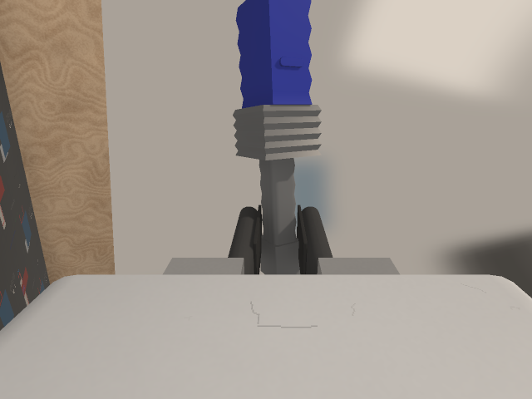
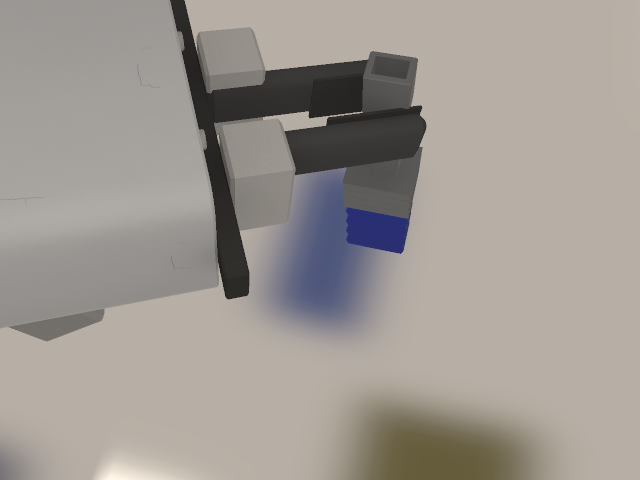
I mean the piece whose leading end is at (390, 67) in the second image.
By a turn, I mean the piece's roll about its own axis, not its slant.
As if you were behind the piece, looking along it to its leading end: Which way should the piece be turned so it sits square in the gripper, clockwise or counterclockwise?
clockwise
